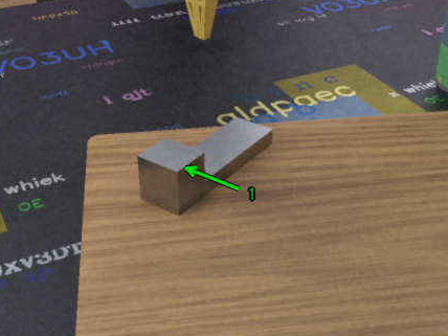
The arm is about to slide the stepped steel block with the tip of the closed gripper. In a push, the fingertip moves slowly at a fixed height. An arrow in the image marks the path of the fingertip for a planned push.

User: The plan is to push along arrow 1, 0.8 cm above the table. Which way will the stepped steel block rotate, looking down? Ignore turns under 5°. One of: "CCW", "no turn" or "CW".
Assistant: CW
